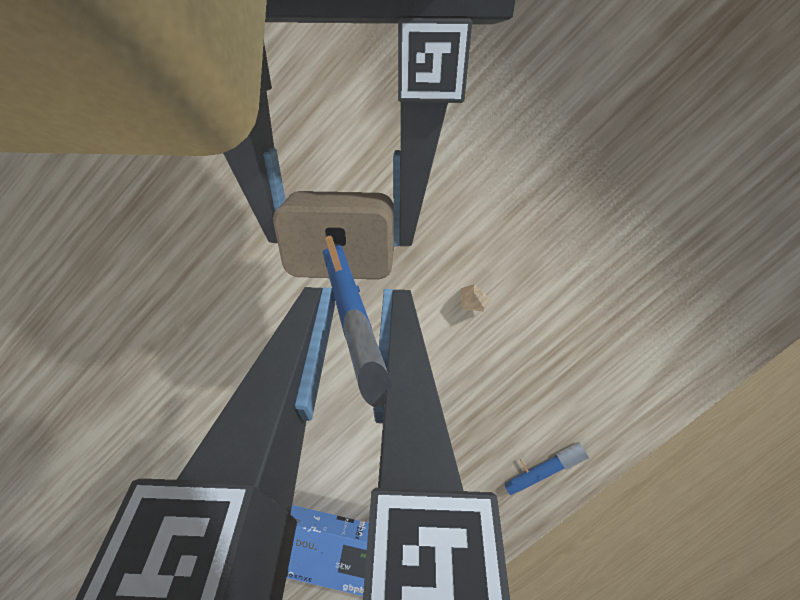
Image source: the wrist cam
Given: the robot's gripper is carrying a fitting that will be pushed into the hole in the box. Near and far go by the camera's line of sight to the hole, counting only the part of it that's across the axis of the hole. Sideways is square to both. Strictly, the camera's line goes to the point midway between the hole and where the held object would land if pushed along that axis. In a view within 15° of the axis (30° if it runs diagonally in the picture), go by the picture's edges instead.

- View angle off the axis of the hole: 27 degrees

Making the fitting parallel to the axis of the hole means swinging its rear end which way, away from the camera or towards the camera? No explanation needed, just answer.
Away
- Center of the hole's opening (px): x=335, y=237
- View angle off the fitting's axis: 26 degrees

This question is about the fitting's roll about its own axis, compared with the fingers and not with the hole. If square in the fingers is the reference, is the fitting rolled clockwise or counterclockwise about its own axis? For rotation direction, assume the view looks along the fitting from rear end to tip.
Counterclockwise

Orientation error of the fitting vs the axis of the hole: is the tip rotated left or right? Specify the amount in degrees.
16 degrees left

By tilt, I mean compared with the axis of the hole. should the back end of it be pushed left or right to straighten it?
left
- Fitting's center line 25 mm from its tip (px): x=348, y=300
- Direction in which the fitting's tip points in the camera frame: [-0.28, -0.53, 0.80]
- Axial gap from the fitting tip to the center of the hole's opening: 11.1 mm

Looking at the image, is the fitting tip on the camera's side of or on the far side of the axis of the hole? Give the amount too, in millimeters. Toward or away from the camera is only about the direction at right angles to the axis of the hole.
0.1 mm to the far side
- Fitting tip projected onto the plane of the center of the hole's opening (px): x=340, y=239
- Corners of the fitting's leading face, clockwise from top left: x=321, y=249, x=341, y=244, x=346, y=261, x=327, y=267
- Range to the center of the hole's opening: 11.8 cm
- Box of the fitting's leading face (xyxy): [321, 244, 346, 267]
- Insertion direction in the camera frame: [0.03, -0.57, 0.82]

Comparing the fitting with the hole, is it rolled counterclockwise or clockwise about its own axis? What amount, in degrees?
10 degrees counterclockwise

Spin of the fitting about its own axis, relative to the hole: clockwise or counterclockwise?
Counterclockwise
